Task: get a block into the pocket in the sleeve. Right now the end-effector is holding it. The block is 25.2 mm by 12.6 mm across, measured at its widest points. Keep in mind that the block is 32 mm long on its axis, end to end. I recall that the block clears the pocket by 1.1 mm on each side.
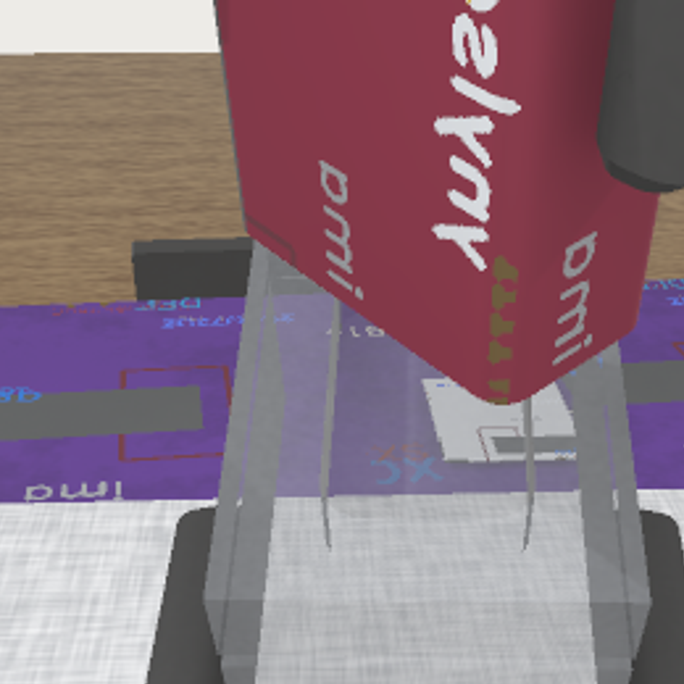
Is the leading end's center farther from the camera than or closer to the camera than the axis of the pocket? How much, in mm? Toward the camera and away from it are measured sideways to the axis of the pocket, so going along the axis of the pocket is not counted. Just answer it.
4 mm closer
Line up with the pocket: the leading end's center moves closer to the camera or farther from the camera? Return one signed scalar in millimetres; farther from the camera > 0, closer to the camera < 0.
4
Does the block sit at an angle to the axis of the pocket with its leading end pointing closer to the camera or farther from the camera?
Closer
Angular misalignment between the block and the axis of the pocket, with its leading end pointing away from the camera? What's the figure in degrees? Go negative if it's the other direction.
-3
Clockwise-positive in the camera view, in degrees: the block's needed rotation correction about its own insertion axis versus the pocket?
43°
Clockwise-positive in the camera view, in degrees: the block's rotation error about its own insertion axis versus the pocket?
-43°
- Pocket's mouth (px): (428, 374)
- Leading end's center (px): (431, 271)
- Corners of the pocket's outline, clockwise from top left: (337, 254), (521, 255), (538, 519), (316, 517)
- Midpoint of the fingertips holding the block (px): (420, 33)
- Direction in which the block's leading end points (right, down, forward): [0.01, 0.61, 0.79]
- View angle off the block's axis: 55 deg
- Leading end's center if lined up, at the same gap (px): (429, 232)
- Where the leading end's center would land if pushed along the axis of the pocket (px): (430, 413)
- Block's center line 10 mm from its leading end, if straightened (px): (433, 124)
